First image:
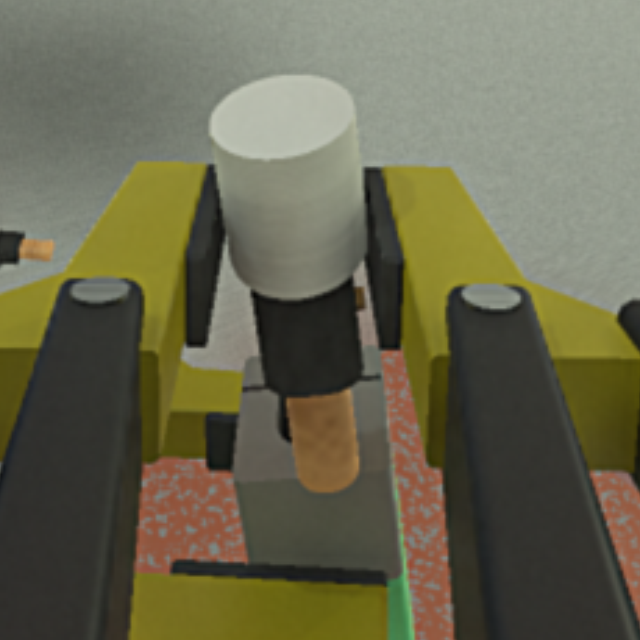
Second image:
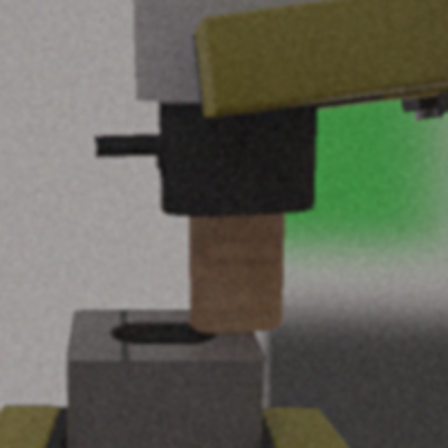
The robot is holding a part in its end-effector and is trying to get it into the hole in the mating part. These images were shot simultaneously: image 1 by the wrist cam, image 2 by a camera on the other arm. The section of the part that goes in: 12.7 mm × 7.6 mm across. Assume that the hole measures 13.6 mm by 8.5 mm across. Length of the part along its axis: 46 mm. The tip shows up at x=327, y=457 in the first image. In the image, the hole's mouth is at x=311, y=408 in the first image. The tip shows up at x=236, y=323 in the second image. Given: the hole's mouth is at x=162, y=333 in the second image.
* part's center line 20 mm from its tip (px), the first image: x=308, y=315
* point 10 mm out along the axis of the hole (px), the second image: x=164, y=260
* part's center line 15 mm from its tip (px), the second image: x=236, y=214
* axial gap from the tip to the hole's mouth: 0.6 mm
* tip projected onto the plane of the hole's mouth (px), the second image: x=235, y=327
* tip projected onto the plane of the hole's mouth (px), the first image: x=328, y=461
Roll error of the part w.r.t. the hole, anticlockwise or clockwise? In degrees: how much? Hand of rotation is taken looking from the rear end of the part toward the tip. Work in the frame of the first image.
2° anticlockwise
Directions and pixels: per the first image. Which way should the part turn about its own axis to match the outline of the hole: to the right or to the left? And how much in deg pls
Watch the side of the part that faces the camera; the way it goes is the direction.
2° left
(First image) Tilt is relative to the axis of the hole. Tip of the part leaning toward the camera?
Yes
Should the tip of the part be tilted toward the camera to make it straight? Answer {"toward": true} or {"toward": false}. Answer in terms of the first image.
{"toward": false}
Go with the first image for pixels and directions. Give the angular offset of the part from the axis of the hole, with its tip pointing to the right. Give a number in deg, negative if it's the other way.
-1
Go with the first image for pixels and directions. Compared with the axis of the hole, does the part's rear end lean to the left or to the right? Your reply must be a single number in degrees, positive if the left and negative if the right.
-1
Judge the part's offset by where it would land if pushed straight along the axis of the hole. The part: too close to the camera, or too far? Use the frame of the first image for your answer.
Too close
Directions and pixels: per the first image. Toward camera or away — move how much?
10.2 mm away from the camera.
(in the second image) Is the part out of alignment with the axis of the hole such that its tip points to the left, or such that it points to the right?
right
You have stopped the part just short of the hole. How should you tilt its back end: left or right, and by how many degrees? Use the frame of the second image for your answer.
Right, 2°
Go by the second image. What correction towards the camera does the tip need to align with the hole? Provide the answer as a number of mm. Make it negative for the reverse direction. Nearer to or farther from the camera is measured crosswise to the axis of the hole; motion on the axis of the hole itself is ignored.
+3.2
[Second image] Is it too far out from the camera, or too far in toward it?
Too far out from the camera, 3.2 mm.
